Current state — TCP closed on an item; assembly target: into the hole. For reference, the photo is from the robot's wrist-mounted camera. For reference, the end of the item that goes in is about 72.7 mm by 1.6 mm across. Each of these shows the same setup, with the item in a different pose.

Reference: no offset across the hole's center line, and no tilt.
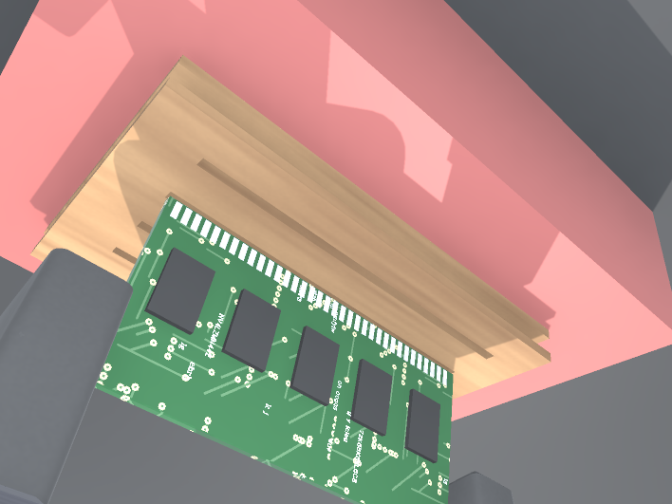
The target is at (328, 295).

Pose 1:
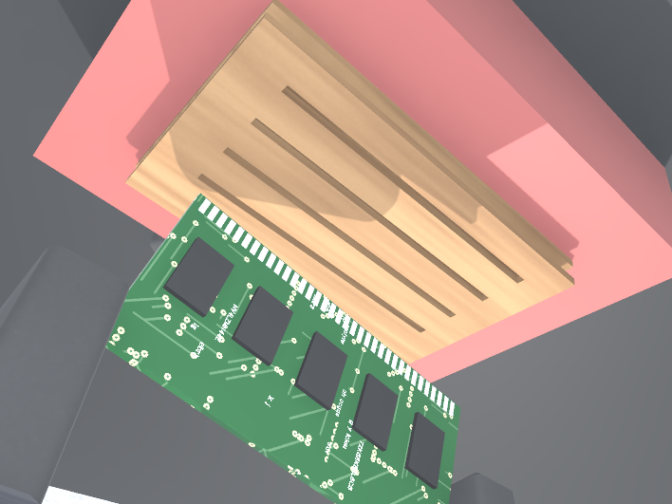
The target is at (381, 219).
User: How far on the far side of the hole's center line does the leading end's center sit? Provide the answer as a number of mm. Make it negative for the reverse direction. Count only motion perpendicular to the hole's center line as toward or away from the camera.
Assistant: 1.6
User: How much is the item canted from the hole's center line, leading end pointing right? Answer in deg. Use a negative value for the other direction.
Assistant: 5
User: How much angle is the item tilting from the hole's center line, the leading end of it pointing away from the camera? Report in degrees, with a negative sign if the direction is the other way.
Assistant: 6
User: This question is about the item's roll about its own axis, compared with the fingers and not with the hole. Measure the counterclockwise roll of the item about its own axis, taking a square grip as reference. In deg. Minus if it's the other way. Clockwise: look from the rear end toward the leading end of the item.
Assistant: 0
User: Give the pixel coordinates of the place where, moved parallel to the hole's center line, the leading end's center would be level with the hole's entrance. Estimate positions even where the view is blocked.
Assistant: (361, 220)
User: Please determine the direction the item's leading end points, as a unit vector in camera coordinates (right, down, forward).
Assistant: [0.21, -0.63, 0.75]
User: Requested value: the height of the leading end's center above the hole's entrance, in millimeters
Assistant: 27.2 mm

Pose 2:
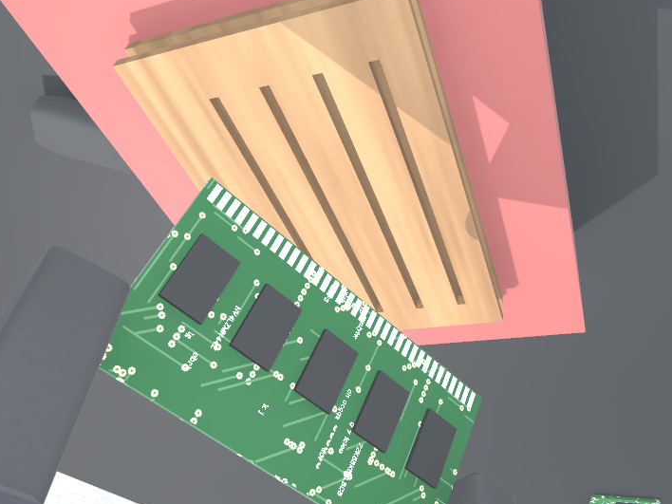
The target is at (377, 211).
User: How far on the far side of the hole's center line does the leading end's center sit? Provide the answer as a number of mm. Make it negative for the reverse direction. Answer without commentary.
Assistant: -2.8
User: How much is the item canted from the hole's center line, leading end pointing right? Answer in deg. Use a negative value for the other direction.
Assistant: 15
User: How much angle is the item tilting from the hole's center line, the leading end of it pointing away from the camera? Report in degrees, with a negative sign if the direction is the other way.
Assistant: -8
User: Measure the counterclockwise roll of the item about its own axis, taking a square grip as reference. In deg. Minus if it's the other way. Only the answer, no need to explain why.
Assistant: 1
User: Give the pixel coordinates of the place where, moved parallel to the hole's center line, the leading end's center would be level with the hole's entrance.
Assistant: (376, 202)
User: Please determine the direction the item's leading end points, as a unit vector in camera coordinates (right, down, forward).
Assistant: [0.38, -0.76, 0.52]
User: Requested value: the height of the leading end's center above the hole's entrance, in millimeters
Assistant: 27.2 mm

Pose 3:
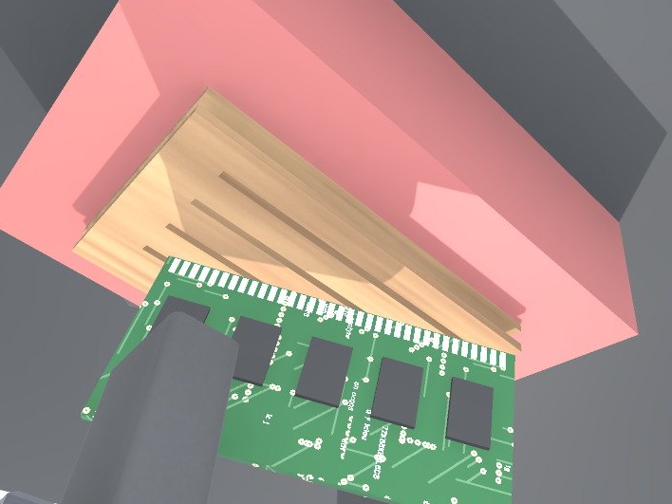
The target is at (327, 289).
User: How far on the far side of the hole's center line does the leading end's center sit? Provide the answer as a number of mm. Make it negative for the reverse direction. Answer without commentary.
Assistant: -13.0
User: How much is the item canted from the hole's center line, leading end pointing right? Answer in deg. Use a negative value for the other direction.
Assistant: 2
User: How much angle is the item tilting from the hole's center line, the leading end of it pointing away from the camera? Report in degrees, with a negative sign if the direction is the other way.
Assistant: 1
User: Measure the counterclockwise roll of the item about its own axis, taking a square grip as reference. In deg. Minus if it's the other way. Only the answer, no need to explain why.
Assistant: 30
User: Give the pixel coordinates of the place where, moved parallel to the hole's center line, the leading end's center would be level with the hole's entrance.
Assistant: (353, 258)
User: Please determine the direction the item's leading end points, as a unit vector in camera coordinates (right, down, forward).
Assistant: [0.18, -0.71, 0.68]
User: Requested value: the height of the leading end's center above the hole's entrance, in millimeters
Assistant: 13.5 mm

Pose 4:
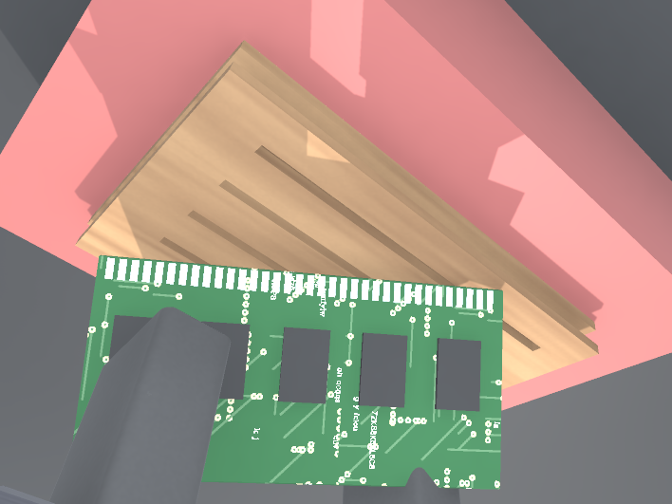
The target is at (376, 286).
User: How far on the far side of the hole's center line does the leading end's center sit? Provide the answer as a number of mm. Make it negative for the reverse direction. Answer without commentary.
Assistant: -8.5
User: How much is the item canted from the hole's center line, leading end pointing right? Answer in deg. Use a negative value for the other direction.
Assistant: -7
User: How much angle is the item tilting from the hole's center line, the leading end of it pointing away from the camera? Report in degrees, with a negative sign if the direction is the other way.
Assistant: -29
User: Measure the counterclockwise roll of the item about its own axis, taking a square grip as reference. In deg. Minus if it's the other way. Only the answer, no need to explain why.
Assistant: 24
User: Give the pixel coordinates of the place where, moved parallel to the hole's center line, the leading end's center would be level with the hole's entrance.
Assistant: (319, 246)
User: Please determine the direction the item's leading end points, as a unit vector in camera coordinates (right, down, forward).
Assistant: [0.06, -0.98, 0.19]
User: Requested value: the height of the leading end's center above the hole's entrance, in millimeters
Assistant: 6.6 mm

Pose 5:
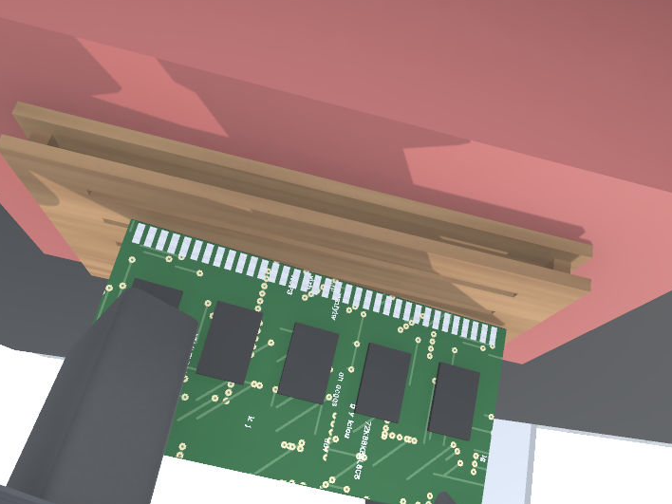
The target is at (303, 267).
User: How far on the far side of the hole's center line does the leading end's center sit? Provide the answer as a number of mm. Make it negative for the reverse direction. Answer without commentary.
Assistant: 1.0
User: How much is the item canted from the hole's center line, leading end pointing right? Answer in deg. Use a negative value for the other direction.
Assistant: 1
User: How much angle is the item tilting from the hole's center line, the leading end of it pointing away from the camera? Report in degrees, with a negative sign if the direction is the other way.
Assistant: -3
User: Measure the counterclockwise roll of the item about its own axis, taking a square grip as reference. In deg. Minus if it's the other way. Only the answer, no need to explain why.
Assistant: 20
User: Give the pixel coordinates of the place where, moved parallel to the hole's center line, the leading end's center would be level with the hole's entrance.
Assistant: (330, 276)
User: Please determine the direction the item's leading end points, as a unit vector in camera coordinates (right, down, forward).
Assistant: [0.21, -0.92, 0.33]
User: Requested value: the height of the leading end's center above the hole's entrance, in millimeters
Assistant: 0.4 mm

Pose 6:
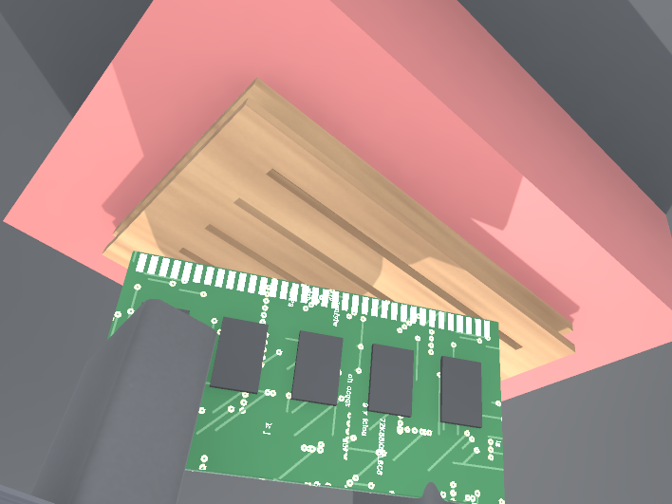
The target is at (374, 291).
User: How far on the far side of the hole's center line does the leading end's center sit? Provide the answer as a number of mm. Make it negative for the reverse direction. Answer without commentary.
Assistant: -11.9
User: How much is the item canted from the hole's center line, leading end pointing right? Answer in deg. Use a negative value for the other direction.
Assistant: -4
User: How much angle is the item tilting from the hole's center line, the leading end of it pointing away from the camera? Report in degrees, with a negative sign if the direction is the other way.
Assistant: -11
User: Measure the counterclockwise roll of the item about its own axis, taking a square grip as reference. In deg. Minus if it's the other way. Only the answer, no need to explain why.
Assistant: 24
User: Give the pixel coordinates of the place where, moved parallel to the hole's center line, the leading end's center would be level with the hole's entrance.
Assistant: (335, 248)
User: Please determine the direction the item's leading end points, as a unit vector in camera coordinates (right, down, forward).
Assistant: [0.07, -0.87, 0.49]
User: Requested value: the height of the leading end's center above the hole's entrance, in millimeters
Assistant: 10.7 mm

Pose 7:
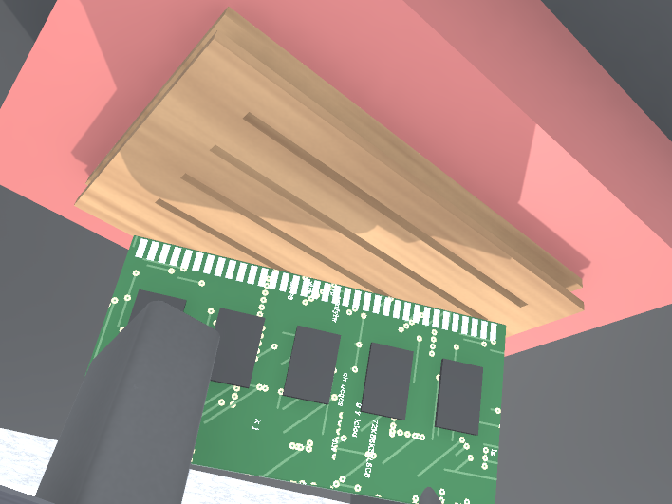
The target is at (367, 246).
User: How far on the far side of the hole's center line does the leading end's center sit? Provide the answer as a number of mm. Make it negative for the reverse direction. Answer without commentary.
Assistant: -1.9
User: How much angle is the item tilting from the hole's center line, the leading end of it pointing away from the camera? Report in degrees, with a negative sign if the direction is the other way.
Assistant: -10
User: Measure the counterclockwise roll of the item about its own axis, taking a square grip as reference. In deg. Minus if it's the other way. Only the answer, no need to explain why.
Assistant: 24
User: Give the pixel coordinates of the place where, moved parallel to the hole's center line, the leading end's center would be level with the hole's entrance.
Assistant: (338, 235)
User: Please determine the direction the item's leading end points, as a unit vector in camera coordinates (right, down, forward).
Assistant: [0.15, -0.90, 0.42]
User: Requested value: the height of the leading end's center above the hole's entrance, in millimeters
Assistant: 11.6 mm
